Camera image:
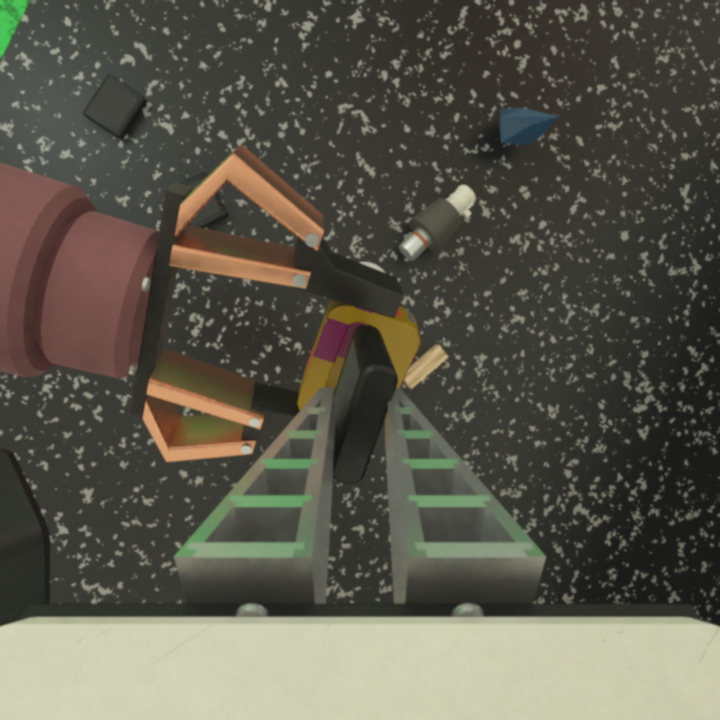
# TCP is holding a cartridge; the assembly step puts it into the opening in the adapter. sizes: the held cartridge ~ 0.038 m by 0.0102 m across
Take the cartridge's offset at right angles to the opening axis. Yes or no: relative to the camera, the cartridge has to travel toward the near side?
No
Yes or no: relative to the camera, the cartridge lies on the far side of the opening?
No
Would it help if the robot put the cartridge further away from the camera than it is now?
Yes
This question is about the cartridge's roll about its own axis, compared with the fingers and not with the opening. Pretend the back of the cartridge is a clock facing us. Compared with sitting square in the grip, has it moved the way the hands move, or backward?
It has moved the way the hands move, 17°.
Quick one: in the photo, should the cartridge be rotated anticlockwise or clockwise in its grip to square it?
It should be rotated anticlockwise in its grip.
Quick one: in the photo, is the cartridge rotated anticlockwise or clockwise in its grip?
It's rotated clockwise in its grip.
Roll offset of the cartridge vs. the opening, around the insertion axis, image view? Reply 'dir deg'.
ccw 2
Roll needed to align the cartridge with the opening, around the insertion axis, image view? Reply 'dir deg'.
cw 2
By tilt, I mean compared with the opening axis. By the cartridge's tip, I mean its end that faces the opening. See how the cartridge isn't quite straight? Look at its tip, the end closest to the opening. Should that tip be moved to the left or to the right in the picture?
Right
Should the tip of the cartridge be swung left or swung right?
It should be swung right.
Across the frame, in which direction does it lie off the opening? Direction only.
right
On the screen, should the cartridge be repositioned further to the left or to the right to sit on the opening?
It should be repositioned further to the left.
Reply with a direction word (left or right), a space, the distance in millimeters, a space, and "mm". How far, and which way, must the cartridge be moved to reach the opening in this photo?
left 2.3 mm
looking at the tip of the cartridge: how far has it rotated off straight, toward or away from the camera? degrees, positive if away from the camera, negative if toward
+9°
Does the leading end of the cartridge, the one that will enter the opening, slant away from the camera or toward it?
away
